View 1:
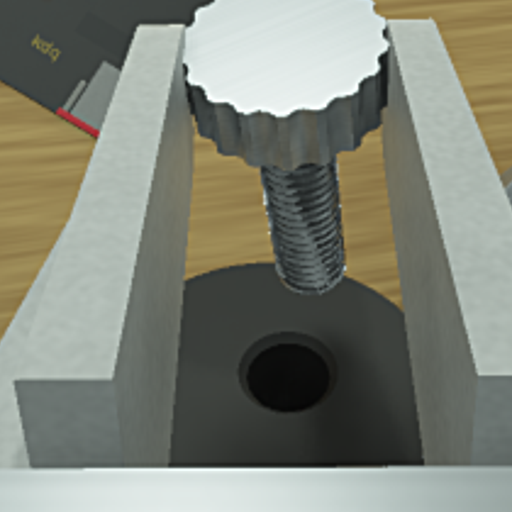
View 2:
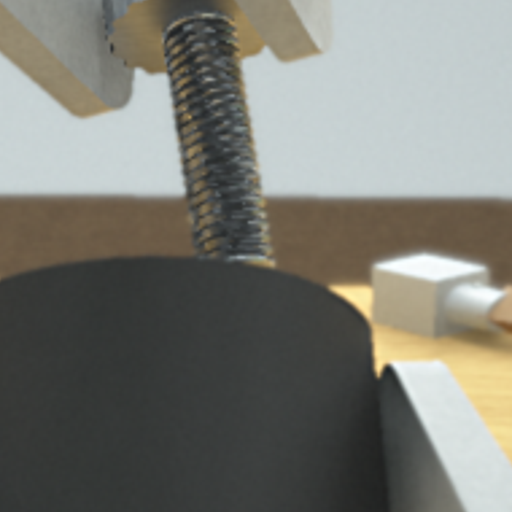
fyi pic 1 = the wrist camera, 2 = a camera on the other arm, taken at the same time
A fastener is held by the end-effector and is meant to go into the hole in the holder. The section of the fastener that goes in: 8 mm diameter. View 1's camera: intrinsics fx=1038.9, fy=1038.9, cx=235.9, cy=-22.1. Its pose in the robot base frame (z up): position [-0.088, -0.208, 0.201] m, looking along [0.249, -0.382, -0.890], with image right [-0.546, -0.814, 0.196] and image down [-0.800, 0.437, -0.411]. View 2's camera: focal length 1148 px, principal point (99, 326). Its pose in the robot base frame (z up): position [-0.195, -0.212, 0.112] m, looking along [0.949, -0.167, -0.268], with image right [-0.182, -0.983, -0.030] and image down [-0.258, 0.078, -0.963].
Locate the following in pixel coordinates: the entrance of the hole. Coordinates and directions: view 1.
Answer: (287, 371)

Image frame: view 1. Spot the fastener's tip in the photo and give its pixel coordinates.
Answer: (310, 267)

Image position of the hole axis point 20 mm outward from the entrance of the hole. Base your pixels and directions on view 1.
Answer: (280, 237)

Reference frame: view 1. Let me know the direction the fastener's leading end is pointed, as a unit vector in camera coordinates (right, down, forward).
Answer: [0.12, 0.78, 0.61]

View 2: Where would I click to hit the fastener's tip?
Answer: (236, 273)

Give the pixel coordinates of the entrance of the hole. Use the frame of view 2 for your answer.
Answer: (187, 357)

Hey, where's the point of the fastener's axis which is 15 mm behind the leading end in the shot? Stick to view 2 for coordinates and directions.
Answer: (214, 135)

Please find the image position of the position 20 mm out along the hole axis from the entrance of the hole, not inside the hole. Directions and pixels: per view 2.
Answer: (183, 168)

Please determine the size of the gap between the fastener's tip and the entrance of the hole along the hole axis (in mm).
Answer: 10

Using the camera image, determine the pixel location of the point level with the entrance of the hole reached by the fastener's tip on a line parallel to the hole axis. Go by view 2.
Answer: (240, 371)

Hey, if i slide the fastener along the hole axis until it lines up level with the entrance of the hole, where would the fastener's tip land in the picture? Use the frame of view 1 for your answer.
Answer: (313, 331)

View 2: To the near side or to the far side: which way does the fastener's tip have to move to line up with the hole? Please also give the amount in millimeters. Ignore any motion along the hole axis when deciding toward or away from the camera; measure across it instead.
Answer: 4 mm to the near side

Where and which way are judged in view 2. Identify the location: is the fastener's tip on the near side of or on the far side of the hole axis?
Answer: far side

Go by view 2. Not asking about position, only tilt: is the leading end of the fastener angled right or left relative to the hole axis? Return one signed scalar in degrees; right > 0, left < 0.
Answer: 6

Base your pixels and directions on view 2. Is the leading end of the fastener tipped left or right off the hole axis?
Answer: right

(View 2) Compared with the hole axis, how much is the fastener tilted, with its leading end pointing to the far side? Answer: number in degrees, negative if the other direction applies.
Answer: 7

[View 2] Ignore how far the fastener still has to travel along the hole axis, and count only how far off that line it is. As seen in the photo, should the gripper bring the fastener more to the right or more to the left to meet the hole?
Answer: It should bring it more to the left.

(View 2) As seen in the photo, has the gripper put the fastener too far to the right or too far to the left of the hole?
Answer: It has put it too far to the right.

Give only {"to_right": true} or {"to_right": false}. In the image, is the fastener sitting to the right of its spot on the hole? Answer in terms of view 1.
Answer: {"to_right": true}

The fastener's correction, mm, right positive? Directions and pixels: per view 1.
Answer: -3 mm
